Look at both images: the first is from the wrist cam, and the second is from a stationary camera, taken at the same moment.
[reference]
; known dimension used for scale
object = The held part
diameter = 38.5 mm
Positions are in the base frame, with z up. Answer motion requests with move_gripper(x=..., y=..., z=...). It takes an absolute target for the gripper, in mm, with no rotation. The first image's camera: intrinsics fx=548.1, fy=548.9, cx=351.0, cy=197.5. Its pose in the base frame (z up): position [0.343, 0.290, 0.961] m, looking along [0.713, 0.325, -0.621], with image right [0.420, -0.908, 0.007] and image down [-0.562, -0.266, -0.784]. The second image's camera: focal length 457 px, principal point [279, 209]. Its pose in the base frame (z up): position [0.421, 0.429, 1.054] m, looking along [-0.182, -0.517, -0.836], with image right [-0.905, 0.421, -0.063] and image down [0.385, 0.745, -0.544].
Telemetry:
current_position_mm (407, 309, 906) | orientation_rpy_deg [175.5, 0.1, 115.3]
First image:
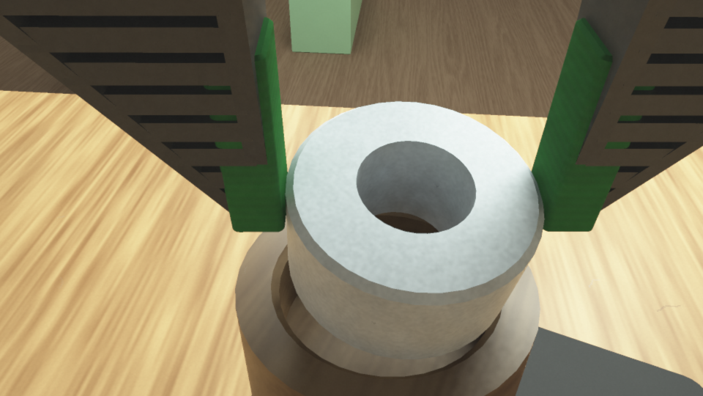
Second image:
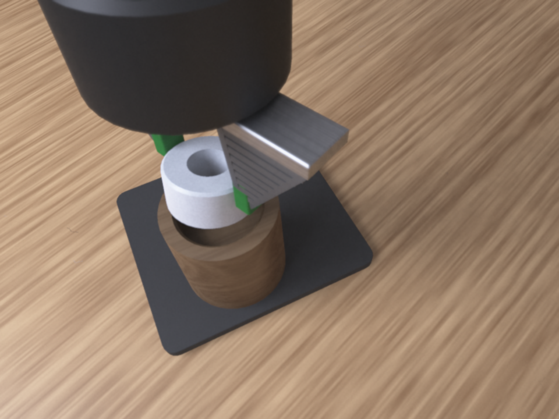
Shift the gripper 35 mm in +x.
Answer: move_gripper(x=442, y=309, z=906)
